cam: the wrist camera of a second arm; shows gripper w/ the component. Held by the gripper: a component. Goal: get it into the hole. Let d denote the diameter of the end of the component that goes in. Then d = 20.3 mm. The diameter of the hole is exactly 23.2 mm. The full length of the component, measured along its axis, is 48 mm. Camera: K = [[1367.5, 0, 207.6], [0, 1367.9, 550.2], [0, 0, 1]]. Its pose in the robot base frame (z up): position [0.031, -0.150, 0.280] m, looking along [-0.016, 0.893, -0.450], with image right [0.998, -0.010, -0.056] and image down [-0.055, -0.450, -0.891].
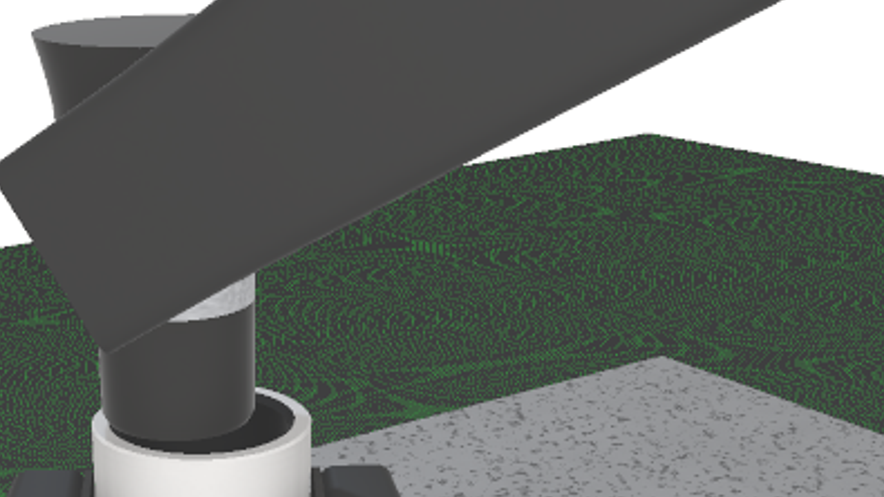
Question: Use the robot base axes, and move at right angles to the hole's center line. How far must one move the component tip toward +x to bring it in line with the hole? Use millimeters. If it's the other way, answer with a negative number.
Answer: 3
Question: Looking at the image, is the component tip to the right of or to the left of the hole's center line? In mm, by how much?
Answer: left, 3 mm
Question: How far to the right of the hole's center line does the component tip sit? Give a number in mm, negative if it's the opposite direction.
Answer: -3
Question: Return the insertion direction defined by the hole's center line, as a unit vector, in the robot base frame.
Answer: [-0.04, 0.00, -1.00]
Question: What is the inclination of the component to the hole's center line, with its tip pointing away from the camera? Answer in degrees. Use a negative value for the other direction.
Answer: 0.8
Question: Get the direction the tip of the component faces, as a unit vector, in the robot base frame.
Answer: [-0.04, 0.01, -1.00]
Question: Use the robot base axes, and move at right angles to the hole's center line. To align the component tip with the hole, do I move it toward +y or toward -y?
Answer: +y
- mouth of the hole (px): [201, 418]
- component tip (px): [178, 412]
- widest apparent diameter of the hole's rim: 172 px
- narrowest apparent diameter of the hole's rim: 62 px
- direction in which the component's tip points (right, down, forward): [0.02, 0.89, 0.46]
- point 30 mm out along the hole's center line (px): [197, 193]
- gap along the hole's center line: 2 mm
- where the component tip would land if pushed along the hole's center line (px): [178, 423]
